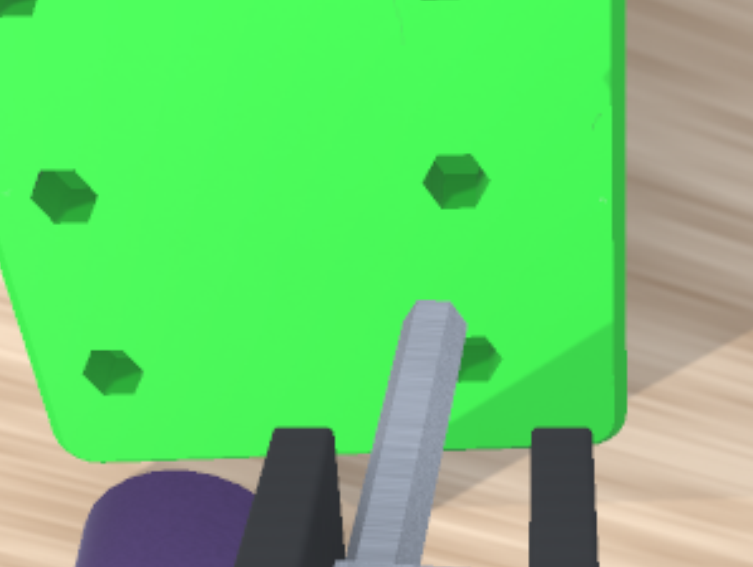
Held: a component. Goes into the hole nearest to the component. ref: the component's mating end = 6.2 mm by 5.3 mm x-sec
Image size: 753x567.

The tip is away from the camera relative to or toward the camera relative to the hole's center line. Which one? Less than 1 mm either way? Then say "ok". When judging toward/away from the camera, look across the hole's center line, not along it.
away
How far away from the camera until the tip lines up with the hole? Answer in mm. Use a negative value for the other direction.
-3.9
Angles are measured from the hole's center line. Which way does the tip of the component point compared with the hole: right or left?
Right
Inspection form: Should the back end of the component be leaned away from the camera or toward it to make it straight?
The back end should be leaned 6° toward the camera.
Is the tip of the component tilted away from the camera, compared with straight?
No
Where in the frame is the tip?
(435, 320)
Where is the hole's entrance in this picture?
(456, 182)
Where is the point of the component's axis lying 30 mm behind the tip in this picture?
(384, 552)
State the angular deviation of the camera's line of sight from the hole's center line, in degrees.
28°
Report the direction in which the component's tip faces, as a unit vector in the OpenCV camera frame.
[0.09, -0.73, 0.67]
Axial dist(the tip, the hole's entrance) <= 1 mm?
no
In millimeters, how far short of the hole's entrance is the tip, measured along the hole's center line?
19.8 mm
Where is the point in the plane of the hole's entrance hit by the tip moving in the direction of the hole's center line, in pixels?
(444, 214)
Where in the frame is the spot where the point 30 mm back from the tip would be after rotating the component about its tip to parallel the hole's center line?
(418, 529)
